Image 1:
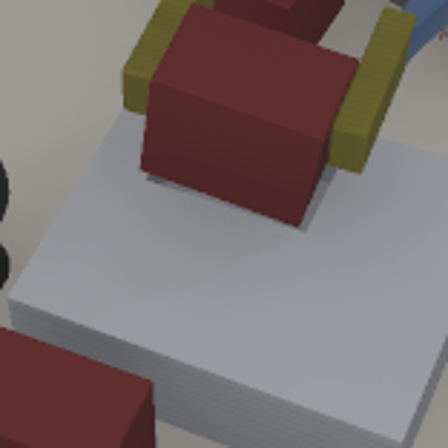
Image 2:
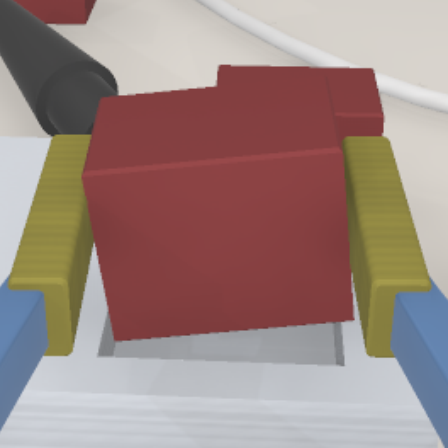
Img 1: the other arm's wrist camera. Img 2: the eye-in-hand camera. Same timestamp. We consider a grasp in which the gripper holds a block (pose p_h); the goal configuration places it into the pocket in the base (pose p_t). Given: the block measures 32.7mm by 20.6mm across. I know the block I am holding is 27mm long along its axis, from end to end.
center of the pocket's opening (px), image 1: [245, 166]
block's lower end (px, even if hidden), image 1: [236, 161]
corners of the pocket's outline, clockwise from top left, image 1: [189, 104], [345, 153], [305, 232], [145, 179]
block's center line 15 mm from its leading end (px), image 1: [247, 112]
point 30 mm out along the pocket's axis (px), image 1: [250, 58]
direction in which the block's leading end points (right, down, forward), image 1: [-0.04, 0.52, 0.85]
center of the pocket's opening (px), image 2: [224, 308]
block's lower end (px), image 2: [233, 285]
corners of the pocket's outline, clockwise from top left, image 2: [119, 259], [336, 266], [344, 366], [96, 356]
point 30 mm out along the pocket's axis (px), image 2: [226, 127]
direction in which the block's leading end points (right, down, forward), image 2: [0.11, 0.90, 0.43]
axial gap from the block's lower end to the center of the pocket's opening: 0.0029 m
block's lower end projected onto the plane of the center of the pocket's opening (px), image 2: [233, 300]
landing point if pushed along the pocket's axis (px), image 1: [236, 171]

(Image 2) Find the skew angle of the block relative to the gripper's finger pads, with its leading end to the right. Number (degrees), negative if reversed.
7

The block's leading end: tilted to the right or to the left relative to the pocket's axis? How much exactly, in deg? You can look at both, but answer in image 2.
7 degrees right

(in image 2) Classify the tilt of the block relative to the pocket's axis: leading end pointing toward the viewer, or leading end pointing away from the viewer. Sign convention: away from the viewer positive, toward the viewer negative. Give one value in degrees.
0

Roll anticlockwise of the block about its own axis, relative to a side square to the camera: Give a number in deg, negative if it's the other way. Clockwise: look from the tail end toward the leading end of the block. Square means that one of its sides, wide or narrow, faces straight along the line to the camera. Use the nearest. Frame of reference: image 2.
-4

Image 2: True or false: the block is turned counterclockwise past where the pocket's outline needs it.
True

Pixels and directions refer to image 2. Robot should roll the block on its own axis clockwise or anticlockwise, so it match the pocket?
clockwise

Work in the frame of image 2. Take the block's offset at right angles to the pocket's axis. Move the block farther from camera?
No

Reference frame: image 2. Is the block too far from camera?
Yes

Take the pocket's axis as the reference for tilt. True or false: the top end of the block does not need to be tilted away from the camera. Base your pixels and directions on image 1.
False

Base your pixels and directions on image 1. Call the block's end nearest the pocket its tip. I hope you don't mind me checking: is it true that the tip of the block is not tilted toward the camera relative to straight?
Yes
